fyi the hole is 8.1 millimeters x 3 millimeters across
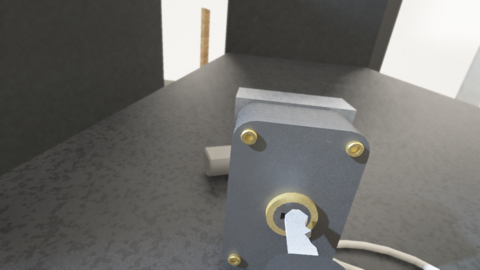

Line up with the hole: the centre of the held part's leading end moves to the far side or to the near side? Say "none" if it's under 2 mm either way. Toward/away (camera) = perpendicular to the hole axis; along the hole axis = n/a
Far side
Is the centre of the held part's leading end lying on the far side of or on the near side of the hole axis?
Near side
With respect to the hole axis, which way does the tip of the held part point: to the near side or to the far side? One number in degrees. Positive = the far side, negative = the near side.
2
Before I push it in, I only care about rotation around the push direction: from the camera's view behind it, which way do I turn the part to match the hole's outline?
Clockwise
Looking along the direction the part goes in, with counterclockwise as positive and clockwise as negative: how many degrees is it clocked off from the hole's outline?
6°
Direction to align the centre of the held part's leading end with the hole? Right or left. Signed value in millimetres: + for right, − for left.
-1.6
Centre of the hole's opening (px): (291, 217)
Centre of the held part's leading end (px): (295, 212)
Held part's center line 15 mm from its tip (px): (301, 248)
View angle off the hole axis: 43 deg
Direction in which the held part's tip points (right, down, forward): [0.10, -0.36, 0.93]
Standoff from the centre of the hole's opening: 3.5 mm
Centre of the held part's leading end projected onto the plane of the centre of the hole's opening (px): (294, 205)
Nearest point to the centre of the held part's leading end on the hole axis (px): (293, 224)
